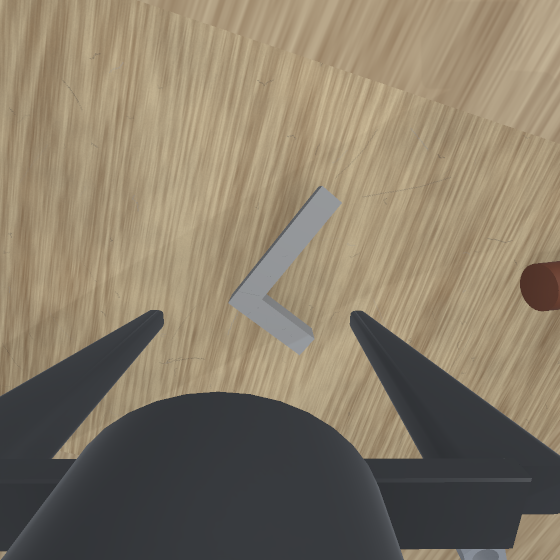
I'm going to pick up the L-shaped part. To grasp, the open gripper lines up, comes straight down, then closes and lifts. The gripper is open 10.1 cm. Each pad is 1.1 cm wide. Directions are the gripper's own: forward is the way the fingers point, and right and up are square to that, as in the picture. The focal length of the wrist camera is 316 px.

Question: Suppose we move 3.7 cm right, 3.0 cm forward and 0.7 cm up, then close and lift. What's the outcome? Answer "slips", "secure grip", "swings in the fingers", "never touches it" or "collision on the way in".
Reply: collision on the way in

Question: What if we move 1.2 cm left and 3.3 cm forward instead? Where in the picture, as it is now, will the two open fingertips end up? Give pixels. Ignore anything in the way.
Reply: [162, 298] and [319, 299]

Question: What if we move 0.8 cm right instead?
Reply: [179, 318] and [365, 319]

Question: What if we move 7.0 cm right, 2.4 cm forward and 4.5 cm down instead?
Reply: [289, 368] and [443, 369]

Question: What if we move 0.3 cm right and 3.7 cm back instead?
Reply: [141, 350] and [376, 351]
